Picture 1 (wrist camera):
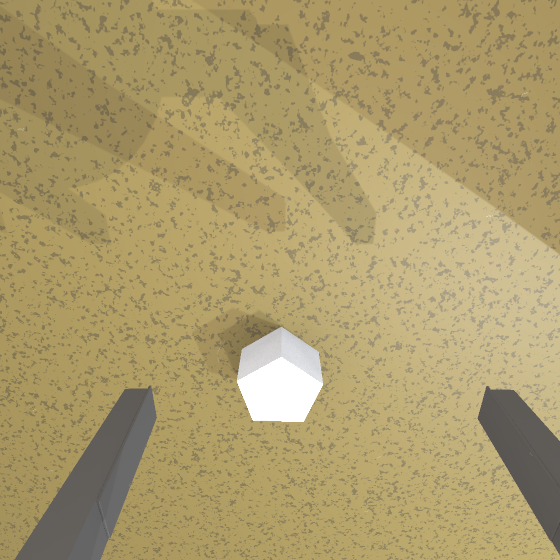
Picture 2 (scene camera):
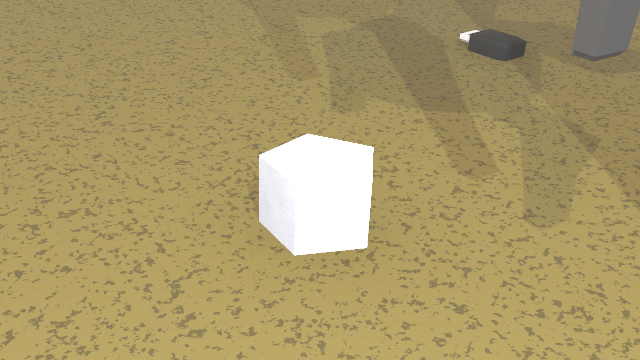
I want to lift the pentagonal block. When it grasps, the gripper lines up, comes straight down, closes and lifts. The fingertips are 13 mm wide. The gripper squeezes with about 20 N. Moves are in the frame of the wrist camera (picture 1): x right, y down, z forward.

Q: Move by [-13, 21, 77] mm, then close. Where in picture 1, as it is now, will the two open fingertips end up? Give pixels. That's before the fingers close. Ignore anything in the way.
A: [177, 396] and [378, 397]

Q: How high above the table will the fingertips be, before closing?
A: 13 mm

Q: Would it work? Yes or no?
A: Yes
